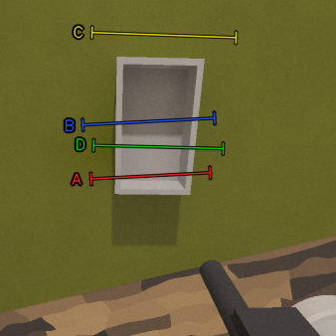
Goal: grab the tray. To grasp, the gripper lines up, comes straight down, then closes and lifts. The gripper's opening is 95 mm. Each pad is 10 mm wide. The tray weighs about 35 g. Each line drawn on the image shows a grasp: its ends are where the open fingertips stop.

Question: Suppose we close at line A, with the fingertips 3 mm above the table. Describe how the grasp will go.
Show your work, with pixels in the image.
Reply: Open fingertips: (91, 178) and (210, 172)
Way in: clear.
The fingers overlap it by 23 mm from their tips.
Width at the pads: 54 mm
Once gripped, the pads press on it head-on.
Weight: about 35 g
Center of mass: (153, 128), 39 mm horizontally from the middle of where it's gripped
The pads can hold that.
Answer: It's held firmly, and lifts cleanly.
